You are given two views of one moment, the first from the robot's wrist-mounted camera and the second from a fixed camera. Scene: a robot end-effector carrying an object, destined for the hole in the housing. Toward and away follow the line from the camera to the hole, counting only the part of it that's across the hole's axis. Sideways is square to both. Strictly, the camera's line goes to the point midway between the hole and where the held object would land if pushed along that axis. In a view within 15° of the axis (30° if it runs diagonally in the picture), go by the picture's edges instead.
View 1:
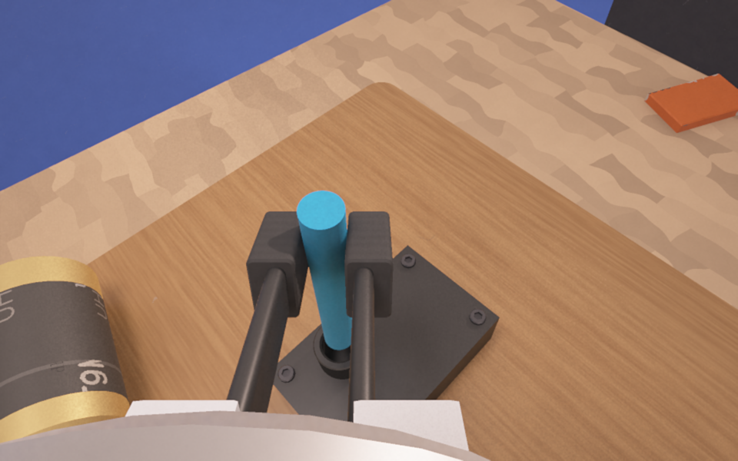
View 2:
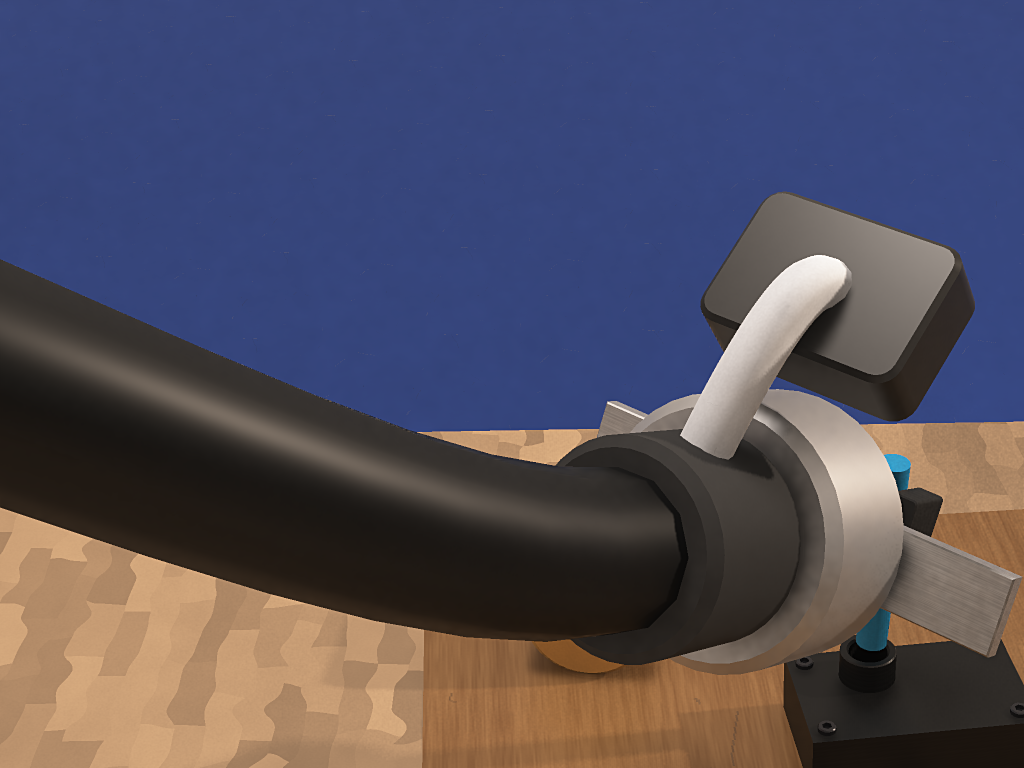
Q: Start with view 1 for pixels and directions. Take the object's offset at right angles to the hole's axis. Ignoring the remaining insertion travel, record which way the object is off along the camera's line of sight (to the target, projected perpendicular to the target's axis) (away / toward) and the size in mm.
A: Away, 1.5 mm
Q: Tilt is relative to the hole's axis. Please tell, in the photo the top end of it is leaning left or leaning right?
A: right
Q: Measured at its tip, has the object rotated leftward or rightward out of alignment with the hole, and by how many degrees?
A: Leftward, 4°
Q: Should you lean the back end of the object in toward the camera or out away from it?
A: away
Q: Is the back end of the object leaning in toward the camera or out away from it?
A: toward
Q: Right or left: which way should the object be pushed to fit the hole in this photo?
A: It should be pushed to the left.
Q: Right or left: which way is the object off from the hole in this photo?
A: It's off to the right.
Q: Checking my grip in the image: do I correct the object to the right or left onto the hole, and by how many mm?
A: Left, 0.6 mm
